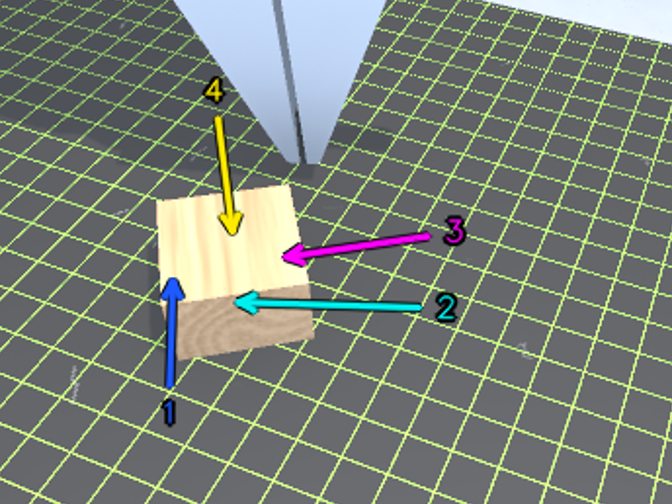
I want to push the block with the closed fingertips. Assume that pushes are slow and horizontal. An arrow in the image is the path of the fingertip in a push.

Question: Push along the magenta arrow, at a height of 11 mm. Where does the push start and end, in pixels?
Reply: From (427, 236) to (286, 257)

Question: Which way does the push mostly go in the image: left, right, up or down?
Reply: left

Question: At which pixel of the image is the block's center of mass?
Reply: (235, 269)

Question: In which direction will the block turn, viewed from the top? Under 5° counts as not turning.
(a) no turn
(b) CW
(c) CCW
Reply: a
